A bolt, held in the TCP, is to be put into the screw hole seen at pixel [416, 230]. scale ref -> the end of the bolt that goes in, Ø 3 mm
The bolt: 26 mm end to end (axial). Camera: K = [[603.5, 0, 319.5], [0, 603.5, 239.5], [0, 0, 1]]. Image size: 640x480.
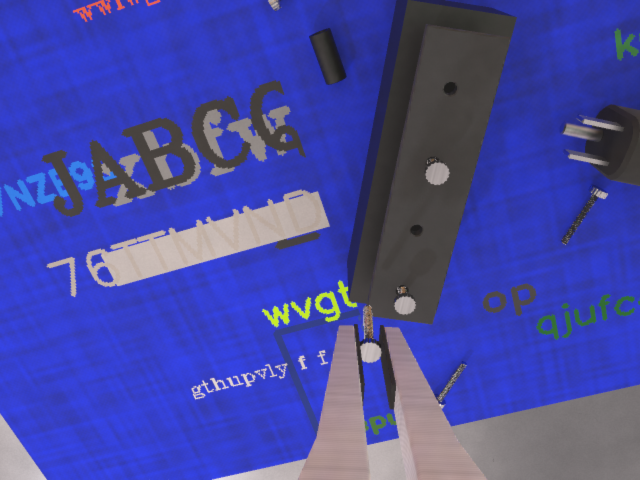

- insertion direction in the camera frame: [0.02, -0.44, 0.90]
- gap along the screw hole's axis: 8.6 mm
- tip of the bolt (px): (367, 308)
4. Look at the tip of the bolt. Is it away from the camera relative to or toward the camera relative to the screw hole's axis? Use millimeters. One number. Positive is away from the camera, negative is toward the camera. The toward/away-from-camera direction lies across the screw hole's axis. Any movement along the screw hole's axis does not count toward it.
21.4
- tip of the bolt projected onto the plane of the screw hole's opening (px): (366, 295)
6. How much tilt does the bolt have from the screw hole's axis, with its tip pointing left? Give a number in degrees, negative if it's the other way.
-1
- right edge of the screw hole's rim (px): (422, 229)
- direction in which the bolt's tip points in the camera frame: [0.05, -0.40, 0.92]
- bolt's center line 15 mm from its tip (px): (368, 332)
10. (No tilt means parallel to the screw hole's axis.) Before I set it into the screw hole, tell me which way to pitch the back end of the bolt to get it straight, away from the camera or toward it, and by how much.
Away from the camera by 3°
